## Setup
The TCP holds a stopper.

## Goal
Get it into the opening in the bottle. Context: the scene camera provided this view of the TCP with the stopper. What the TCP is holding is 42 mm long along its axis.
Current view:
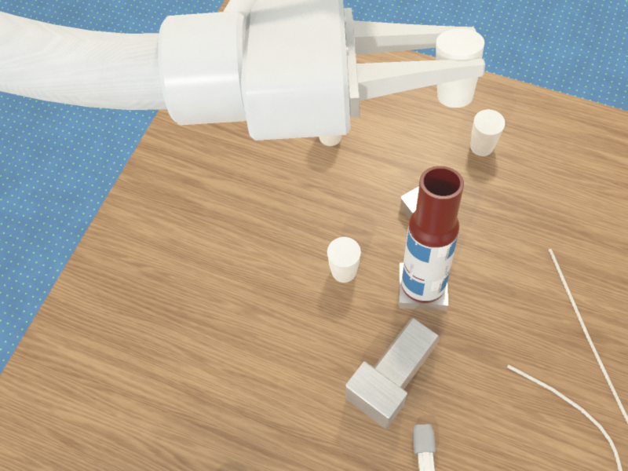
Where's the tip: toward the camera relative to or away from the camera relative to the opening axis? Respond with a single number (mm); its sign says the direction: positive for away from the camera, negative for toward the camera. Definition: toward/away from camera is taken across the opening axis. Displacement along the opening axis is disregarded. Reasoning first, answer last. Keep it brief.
Tip at [455, 96], opening at [441, 182]
Gap along the axis ≈ 85.4 mm
Pushed straight in, it lands at [440, 180]
Its miss has a component of 1.4 px away from the camera
Scale that way ≈ 1.0 px/mm
Offset = 1.4 / 1.0 = 1.4 mm
=> 1.4

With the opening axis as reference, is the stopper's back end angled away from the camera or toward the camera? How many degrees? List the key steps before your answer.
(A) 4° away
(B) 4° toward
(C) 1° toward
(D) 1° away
Tip at [455, 96]
30 mm back along its center line: [458, 58]
If it were straight, that would be at [461, 61]
The difference has a component of 2.3 px away from the camera
At about 1.04 px/mm, that's 2.3 / 1.04 = 2.2 mm
Its back end leans asin(2.2 / 30) = 4° that way, so its tip points toward the camera
=> A

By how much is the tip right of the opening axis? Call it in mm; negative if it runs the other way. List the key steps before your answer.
Tip at [455, 96], opening at [441, 182]
Gap along the axis ≈ 85.4 mm
Pushed straight in, it lands at [440, 180]
Its miss has a component of 1.7 px left
Scale that way ≈ 1.33 px/mm
Offset = 1.7 / 1.33 = 1.3 mm
=> -1.3

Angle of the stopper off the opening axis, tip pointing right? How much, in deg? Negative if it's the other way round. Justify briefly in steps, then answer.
Tip at [455, 96]
30 mm back along its center line: [458, 58]
If it were straight, that would be at [461, 61]
The difference has a component of 3.2 px left
At about 1.6 px/mm, that's 3.2 / 1.6 = 2.0 mm
Its back end leans asin(2.0 / 30) = 4° that way, so its tip points right
=> 4
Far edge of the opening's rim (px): [444, 168]
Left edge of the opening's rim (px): [423, 179]
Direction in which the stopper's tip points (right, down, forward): [0.07, 0.66, 0.75]
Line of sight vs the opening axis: 41°
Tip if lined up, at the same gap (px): [456, 98]
